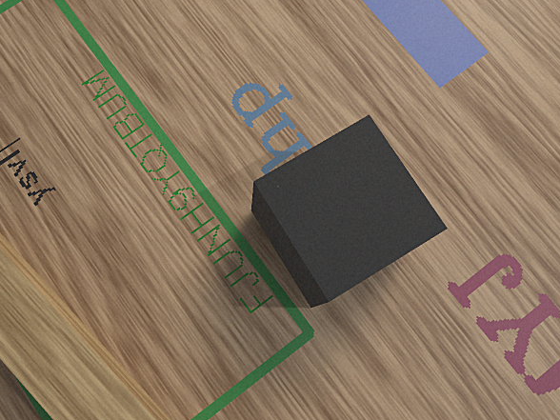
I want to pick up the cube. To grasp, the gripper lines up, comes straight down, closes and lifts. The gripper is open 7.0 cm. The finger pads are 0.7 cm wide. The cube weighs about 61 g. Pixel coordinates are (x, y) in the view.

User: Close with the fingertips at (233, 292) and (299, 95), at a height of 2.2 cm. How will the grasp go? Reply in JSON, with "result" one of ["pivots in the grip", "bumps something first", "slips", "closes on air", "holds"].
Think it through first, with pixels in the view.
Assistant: Way in: clear.
The fingers overlap it by 1.9 cm from their tips.
They meet a corner or a slope.
That's too steep for friction to hold.
Answer: {"result": "slips"}
